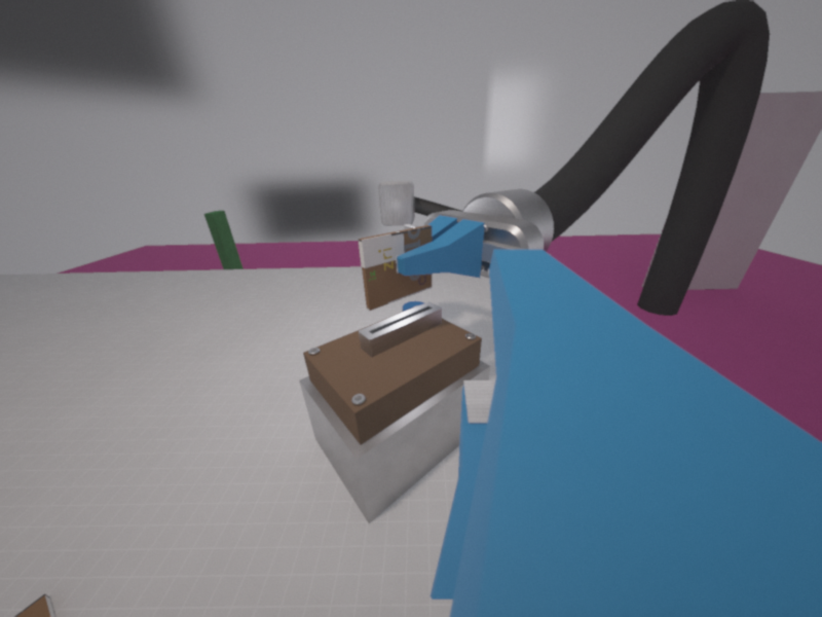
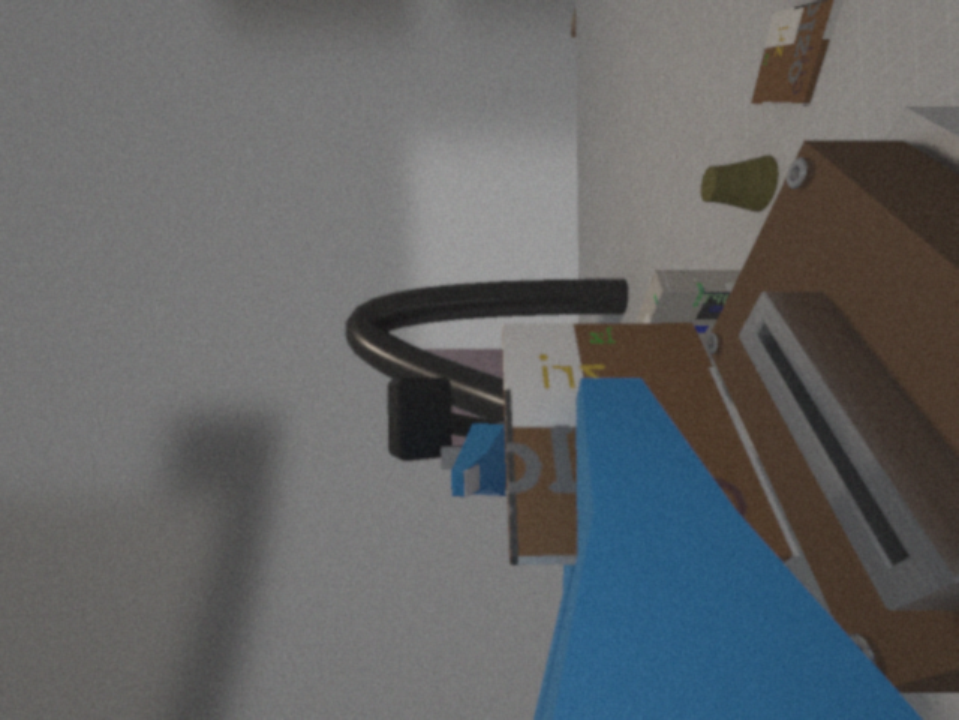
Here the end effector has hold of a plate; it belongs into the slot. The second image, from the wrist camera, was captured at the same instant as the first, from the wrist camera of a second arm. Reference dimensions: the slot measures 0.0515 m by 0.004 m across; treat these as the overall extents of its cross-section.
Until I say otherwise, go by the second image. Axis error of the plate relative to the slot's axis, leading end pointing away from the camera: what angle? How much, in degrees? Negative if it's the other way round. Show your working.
If it were straight, the plate would be seen about 62° from end-on
It's seen about 62° from end-on
Its tail end leans 62 - 62 = 0°
So: 0

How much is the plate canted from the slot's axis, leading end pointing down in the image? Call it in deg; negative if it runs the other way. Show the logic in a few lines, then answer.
Leading end at (732, 420)
30 mm back along its center line: (573, 421)
If it were straight, that would be at (573, 420)
The difference has a component of 0.3 px down in the image
At about 5.35 px/mm, that's 0.3 / 5.35 = 0.1 mm
Its tail end leans asin(0.1 / 30) = 0° that way
So: 0
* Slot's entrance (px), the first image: (402, 318)
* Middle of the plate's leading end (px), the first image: (401, 297)
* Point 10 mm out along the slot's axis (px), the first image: (402, 305)
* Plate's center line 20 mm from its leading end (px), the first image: (400, 268)
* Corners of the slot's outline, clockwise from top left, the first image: (368, 331), (428, 306), (432, 307), (372, 333)
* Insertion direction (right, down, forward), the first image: [0.02, 0.89, 0.46]
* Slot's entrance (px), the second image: (814, 421)
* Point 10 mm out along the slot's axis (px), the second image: (761, 421)
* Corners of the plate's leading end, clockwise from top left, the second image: (693, 322), (801, 555), (789, 564), (688, 334)
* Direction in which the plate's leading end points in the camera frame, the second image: [1.00, 0.00, 0.00]
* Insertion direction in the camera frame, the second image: [1.00, 0.00, 0.00]
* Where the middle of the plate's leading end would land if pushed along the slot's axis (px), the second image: (814, 420)
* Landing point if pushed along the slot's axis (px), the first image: (402, 318)

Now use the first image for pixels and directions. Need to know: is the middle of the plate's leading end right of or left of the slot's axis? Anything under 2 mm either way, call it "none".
none
